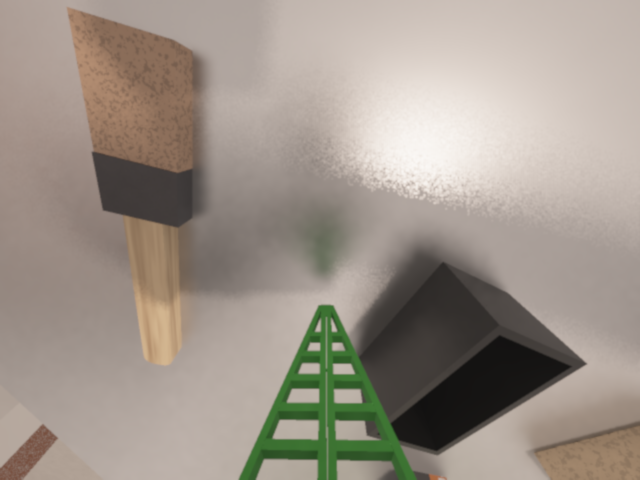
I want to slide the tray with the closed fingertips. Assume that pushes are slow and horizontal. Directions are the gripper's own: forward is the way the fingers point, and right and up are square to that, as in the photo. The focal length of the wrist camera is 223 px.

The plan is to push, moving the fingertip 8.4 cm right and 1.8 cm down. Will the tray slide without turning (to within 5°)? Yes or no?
No

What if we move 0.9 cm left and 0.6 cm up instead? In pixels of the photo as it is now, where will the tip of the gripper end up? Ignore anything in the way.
(309, 299)

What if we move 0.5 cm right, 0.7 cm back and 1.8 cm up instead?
(335, 290)
